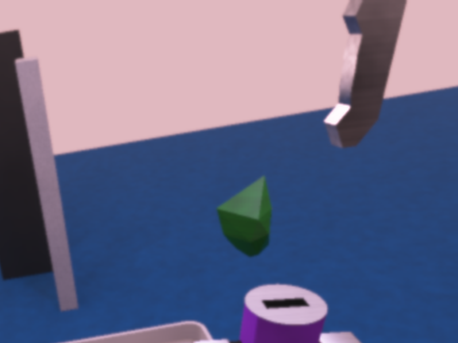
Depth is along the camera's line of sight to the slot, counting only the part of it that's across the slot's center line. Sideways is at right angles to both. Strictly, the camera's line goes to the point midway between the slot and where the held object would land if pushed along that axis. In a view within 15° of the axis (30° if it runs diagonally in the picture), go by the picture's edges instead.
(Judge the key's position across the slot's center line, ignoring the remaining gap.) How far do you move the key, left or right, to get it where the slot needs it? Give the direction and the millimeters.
3.2 mm left
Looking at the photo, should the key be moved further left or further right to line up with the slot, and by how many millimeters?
Further left, 3.2 mm
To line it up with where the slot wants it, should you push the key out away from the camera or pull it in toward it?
Push out
